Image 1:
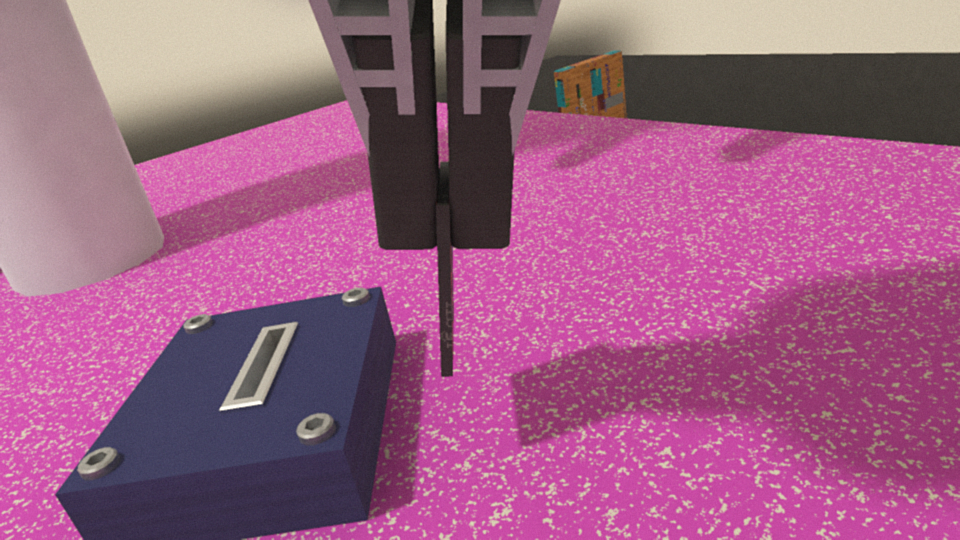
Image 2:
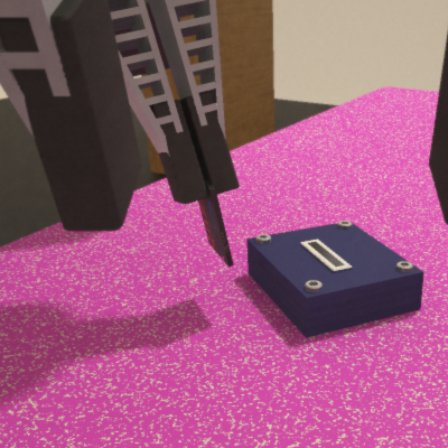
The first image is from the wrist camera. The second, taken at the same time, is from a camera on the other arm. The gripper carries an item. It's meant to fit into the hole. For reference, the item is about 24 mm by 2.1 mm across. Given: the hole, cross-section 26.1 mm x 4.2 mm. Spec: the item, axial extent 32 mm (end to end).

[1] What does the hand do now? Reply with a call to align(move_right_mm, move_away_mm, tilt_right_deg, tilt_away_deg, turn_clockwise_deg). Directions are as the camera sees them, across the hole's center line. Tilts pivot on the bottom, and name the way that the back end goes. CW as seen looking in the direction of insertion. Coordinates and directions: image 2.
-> align(41.6, 6.4, 9, 4, 0)
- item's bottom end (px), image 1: (448, 341)
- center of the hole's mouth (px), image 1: (261, 360)
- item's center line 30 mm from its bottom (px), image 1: (444, 191)
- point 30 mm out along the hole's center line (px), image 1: (211, 231)
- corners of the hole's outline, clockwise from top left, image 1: (268, 330), (286, 327), (254, 396), (232, 400)
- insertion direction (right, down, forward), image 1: [0.17, 0.88, 0.44]
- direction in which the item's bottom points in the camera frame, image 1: [0.00, 0.90, 0.44]
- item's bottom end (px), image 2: (221, 254)
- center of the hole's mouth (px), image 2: (325, 253)
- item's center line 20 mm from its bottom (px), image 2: (209, 208)
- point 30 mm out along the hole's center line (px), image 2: (326, 183)
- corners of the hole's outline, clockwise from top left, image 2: (306, 243), (315, 241), (345, 265), (335, 267)
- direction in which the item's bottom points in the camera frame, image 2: [0.14, 0.86, 0.49]
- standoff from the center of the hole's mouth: 3 mm
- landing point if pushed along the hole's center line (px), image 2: (221, 261)
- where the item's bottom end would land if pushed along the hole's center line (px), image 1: (451, 355)
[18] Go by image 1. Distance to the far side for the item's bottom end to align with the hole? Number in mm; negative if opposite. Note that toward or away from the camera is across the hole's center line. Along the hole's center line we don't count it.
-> 22
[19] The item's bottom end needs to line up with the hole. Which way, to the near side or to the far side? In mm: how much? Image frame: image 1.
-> far side, 22 mm
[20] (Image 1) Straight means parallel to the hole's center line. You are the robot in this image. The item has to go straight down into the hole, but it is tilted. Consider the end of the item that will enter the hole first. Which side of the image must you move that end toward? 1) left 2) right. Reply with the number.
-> 2
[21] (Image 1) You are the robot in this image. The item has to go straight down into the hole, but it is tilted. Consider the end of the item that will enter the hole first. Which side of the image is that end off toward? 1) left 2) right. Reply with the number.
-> 1
